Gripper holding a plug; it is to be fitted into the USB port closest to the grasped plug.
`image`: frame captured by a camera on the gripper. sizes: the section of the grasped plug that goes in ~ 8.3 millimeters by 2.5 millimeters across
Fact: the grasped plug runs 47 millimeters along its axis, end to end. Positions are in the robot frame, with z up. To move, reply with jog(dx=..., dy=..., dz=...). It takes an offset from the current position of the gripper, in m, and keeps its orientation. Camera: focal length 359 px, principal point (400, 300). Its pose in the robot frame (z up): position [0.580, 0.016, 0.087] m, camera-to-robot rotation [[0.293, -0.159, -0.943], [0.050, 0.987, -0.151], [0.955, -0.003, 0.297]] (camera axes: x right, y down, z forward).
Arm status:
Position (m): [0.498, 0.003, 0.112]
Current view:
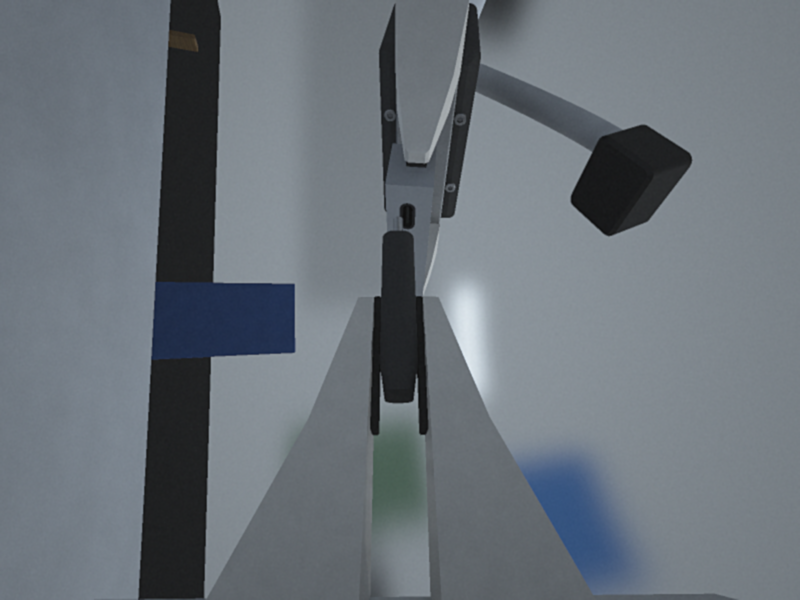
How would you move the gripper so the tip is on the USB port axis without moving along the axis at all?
jog(dx=-0.002, dy=0.002, dz=0.003)
